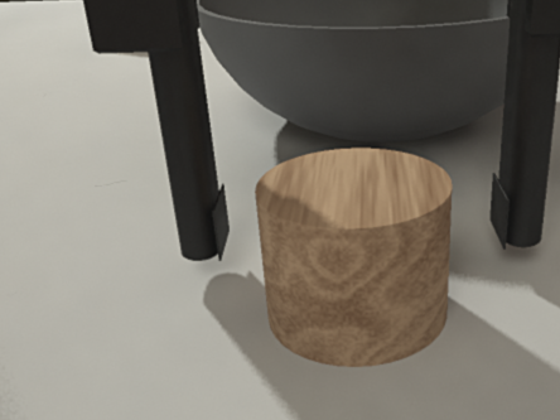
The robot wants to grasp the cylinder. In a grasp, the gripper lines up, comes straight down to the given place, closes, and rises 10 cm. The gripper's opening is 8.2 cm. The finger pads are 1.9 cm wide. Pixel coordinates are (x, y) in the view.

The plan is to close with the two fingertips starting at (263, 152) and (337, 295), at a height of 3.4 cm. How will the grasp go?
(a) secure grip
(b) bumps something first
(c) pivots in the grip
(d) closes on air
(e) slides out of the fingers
a
